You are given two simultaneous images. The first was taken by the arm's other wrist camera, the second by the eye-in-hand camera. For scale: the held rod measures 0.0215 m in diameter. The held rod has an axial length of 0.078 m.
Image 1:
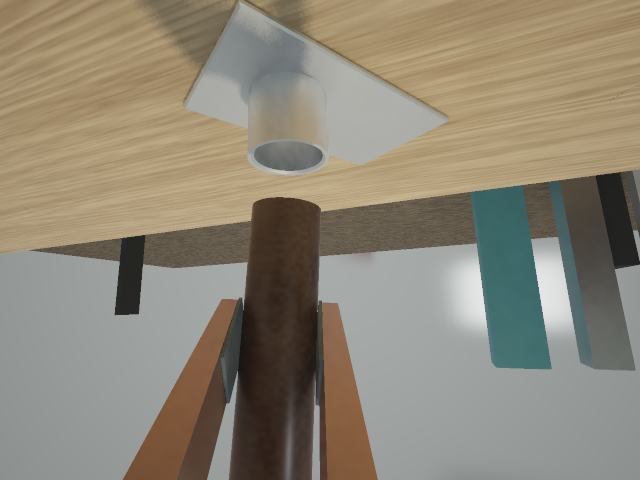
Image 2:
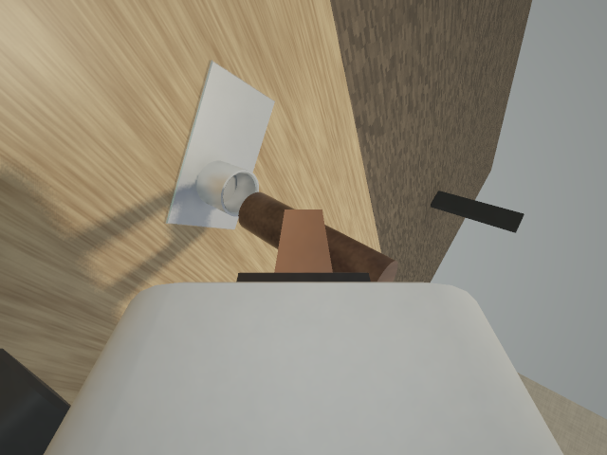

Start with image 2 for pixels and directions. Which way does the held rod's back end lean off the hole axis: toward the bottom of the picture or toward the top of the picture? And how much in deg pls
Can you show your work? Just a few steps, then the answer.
Tip at (254, 211)
50 mm back along its center line: (328, 253)
If it were straight, that would be at (330, 246)
The difference has a component of 7.3 px toward the bottom of the picture
At about 2.25 px/mm, that's 7.3 / 2.25 = 3.2 mm
Its back end leans asin(3.2 / 50) = 4° that way, so its tip points toward the top of the picture
Answer: Down, 4°
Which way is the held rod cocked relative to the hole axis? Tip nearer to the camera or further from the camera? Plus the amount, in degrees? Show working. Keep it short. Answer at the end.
Tip at (254, 211)
50 mm back along its center line: (328, 253)
If it were straight, that would be at (330, 246)
The difference has a component of 1.2 px further from the camera
At about 1.04 px/mm, that's 1.2 / 1.04 = 1.2 mm
Its back end leans asin(1.2 / 50) = 1° that way, so its tip points nearer to the camera
Answer: Nearer, 1°
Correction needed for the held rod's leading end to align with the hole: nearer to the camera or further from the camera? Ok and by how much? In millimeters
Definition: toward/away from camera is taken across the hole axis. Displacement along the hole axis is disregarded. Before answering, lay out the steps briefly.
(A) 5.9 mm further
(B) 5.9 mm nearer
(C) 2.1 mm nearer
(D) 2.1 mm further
Image 2: tip at (254, 211), hole at (241, 193)
Image 1: tip at (287, 209), hole at (288, 159)
Let g be the gap along the axis, d the offset away from image 2's camera, and s the offset downward in image 2
s ≈ 5.8 mm
In image 2 it looks 9.9 mm out along the axis: 0.69 g + 0.73 d - 0.02 s = 9.9
In image 1 it looks -0.6 mm across the axis (right is positive): -0.65 d - 0.76 s = -0.6
Solving: g = 20.7 mm, d = -5.9 mm
Answer: A
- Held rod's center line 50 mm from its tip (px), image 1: (276, 380)
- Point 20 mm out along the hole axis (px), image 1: (289, 214)
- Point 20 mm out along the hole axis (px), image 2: (264, 203)
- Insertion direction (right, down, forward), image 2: [-0.76, -0.34, 0.55]
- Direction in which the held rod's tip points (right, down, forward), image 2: [-0.74, -0.40, 0.53]
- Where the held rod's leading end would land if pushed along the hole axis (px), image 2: (230, 199)
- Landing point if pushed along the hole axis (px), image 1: (286, 148)
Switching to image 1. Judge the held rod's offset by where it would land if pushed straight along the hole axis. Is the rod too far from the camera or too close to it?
Too close to the camera, by 8.2 mm.
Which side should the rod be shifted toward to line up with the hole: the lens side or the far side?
the far side
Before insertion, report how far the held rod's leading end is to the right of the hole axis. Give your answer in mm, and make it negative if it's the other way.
-0.7
